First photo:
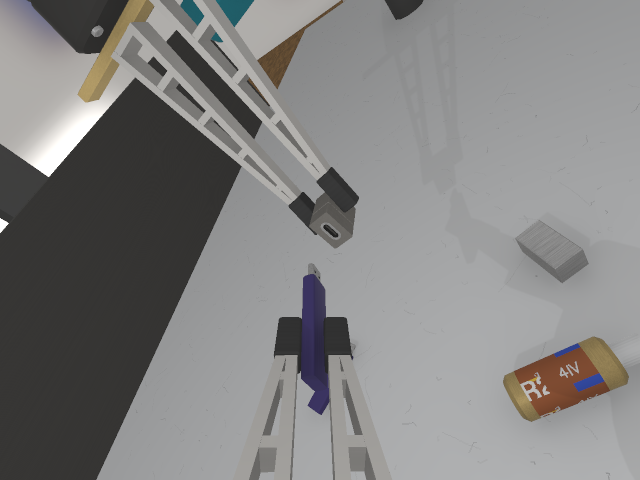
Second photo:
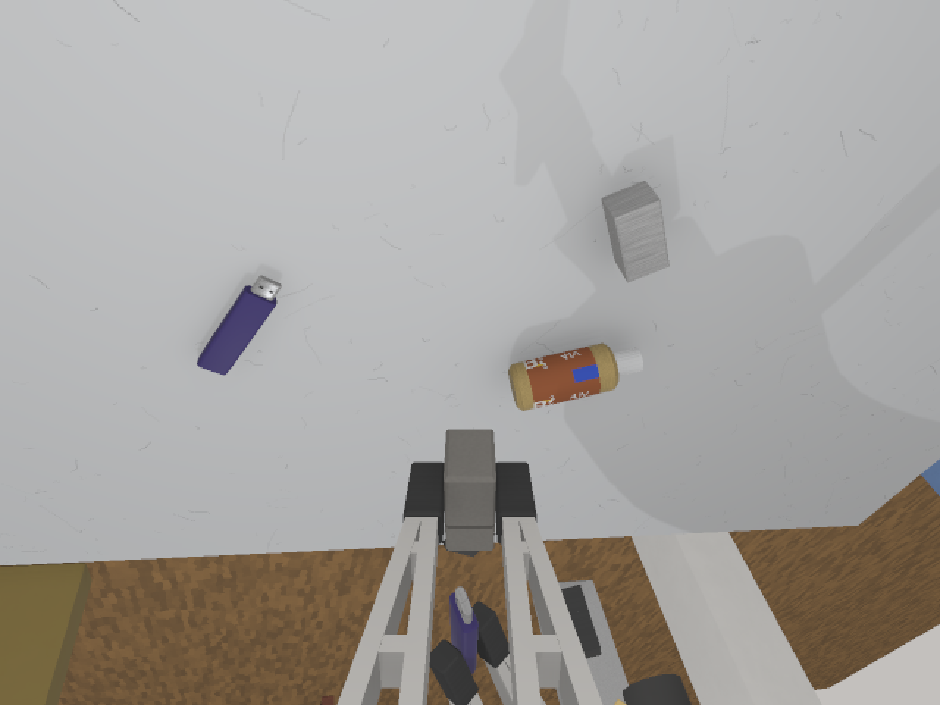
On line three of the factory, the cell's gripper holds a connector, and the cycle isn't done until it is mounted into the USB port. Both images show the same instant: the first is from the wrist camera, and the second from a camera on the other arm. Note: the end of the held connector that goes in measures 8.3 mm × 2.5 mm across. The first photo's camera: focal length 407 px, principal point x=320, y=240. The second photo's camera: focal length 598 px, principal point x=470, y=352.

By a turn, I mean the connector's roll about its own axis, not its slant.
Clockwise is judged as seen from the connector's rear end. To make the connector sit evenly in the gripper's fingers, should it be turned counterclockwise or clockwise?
clockwise

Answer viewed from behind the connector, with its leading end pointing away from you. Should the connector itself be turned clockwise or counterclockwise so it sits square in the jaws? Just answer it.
clockwise

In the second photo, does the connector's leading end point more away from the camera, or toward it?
toward

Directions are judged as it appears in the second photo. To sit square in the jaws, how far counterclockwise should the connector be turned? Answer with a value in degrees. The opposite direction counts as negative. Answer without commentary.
25

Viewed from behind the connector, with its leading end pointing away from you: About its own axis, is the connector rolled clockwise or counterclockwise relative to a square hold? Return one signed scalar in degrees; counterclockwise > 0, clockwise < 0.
25

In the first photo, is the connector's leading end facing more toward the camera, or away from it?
away
